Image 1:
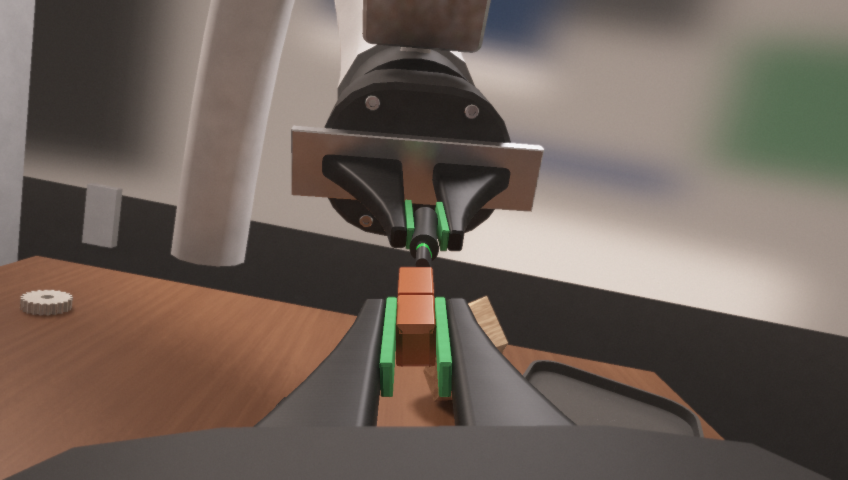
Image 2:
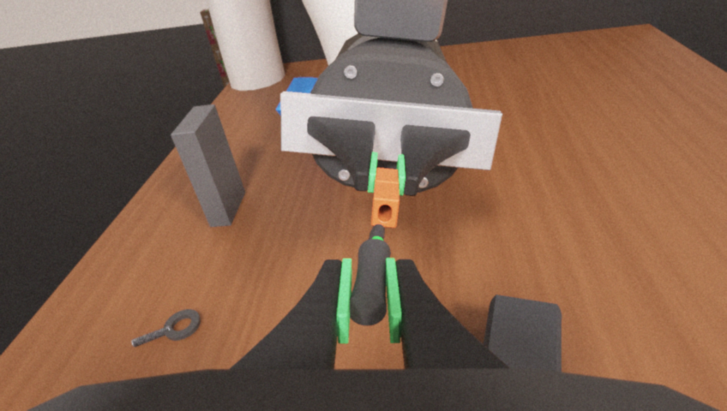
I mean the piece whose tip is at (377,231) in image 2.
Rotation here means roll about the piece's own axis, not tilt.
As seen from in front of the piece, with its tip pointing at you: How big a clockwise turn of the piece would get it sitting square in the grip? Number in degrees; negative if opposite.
27
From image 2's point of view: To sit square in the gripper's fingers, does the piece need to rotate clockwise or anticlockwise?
anticlockwise
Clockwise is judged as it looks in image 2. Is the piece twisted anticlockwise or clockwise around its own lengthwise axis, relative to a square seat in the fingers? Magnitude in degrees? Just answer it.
27° clockwise
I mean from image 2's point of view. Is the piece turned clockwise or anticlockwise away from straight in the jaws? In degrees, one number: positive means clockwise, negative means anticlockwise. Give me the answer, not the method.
27
